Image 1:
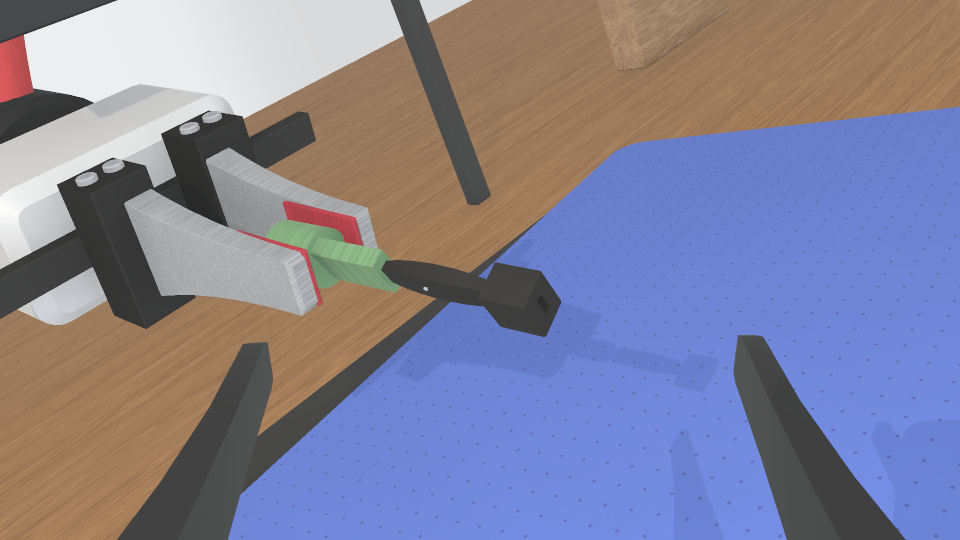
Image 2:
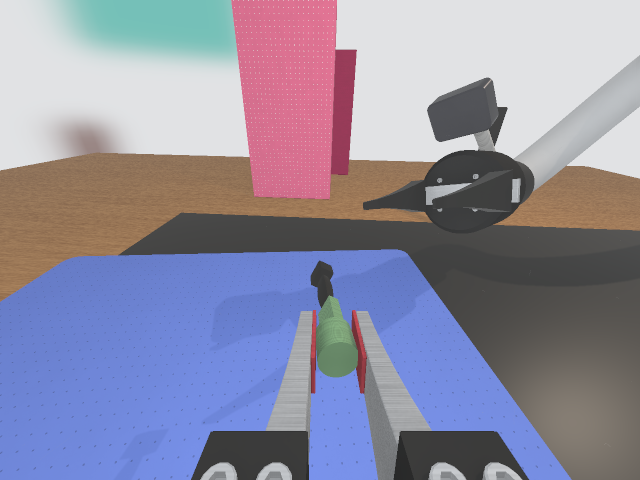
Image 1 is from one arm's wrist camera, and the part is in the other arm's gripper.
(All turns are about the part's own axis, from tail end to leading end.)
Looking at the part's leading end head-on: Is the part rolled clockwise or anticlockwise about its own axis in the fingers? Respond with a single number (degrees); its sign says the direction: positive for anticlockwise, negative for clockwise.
28
